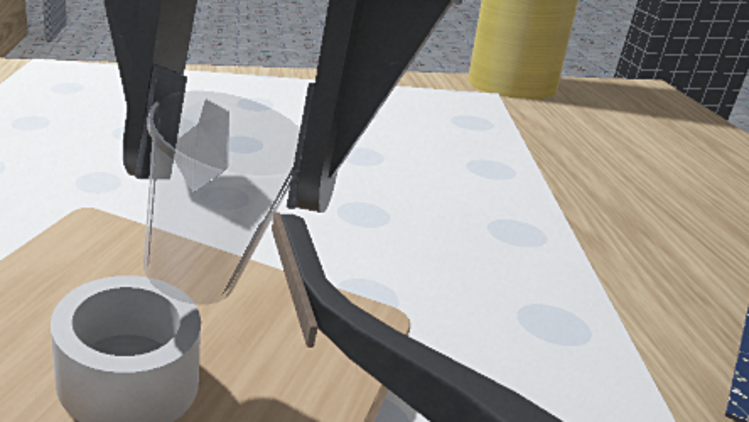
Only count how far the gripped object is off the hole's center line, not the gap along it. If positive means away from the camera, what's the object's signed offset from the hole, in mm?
+5 mm
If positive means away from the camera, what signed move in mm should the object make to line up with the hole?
-5 mm
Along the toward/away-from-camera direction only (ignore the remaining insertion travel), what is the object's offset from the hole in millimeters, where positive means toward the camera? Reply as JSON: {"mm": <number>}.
{"mm": -5}
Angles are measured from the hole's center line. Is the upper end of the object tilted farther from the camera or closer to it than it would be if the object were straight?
closer
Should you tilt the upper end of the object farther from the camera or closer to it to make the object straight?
farther
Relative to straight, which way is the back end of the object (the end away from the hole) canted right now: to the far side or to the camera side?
Camera side
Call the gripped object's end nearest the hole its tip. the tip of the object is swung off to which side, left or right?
left
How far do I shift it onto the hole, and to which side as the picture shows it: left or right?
17 mm to the left
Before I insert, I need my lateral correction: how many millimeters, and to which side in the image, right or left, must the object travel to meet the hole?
17 mm, left
